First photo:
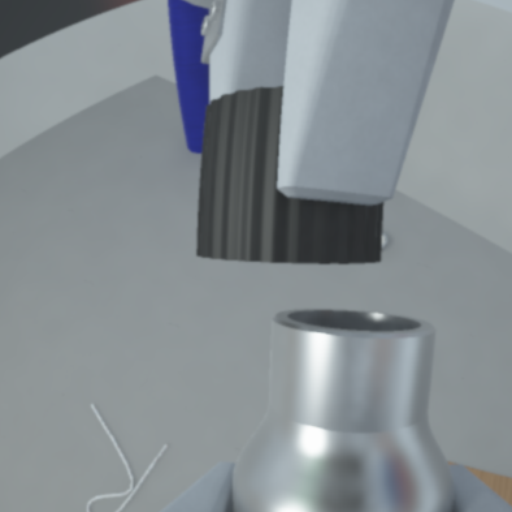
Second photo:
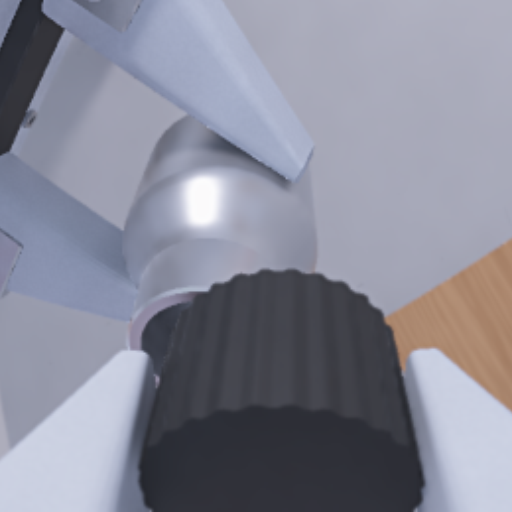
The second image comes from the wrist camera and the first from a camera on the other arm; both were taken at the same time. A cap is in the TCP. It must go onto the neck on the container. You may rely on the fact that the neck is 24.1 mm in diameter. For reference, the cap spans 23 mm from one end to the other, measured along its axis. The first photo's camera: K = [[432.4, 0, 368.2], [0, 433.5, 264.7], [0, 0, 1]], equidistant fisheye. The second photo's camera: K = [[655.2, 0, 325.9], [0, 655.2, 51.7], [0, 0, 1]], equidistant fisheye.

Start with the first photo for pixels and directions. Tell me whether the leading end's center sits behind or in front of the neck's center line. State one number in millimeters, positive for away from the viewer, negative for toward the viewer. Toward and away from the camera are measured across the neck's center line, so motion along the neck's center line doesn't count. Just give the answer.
6.9
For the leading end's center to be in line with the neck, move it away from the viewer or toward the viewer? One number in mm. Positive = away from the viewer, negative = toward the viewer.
-6.9
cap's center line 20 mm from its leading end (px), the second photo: (280, 477)
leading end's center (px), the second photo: (283, 361)
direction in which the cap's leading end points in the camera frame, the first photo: [-0.04, 1.00, 0.06]
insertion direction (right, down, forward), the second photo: [-0.07, -0.30, 0.95]
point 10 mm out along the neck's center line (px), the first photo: (359, 251)
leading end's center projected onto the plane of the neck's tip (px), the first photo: (285, 308)
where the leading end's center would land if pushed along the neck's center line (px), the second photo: (282, 320)
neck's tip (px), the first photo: (354, 319)
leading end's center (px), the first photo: (288, 257)
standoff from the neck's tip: 8.3 mm
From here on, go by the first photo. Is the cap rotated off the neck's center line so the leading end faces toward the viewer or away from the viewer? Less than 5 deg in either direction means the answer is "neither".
neither
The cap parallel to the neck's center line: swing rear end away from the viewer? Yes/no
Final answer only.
yes
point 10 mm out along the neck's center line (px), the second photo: (201, 400)
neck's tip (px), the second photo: (206, 351)
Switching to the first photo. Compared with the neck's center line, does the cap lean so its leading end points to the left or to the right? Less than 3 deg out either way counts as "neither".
neither
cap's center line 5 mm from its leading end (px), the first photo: (289, 226)
